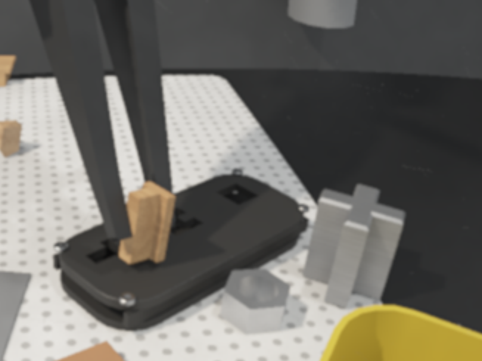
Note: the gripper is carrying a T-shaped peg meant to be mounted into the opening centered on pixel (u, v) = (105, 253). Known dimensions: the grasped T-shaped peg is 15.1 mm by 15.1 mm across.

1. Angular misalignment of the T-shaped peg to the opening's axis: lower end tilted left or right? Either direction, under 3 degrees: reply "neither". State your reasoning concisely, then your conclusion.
Lower end at (138, 256)
20 mm back along its center line: (145, 213)
If it were straight, that would be at (140, 215)
The difference has a component of 5.0 px right
At about 2.52 px/mm, that's 5.0 / 2.52 = 2.0 mm
Its rear end leans asin(2.0 / 20) = 6° that way, so its lower end points left
Answer: Left
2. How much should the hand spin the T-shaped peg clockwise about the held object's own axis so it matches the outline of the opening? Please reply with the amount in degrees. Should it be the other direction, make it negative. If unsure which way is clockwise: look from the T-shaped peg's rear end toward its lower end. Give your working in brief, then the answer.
Across its lower end, its midline runs from (126, 248) to (150, 265)
Matched to the opening, that would run from (126, 248) to (150, 264)
So it's rolled about 0°
Answer: 0
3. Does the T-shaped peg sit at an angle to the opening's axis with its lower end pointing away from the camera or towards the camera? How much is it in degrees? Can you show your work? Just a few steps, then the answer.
If it were straight, the T-shaped peg would be seen about 54° from end-on
It's seen about 61° from end-on
Its rear end leans 61 - 54 = 7° away from the camera, so its lower end points towards the camera
Answer: Towards, 7 degrees
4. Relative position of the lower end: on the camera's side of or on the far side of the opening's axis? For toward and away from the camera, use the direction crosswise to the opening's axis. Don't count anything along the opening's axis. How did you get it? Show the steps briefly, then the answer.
Lower end at (138, 256), opening at (105, 253)
Gap along the axis ≈ 3.6 mm
Pushed straight in, it lands at (137, 263)
Its miss has a component of 9.4 px towards the camera
Scale that way ≈ 1.39 px/mm
Offset = 9.4 / 1.39 = 6.8 mm
Answer: Camera's side
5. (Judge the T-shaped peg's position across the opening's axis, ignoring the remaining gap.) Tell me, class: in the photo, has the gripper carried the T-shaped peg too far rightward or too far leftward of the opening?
It has carried it too far rightward.
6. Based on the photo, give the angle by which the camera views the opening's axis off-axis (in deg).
55 degrees
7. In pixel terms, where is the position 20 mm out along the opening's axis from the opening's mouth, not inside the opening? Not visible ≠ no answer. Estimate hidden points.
(106, 213)
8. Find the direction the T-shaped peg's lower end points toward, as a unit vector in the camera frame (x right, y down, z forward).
[-0.13, 0.85, 0.51]
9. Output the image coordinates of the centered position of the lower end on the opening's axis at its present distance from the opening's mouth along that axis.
(105, 246)
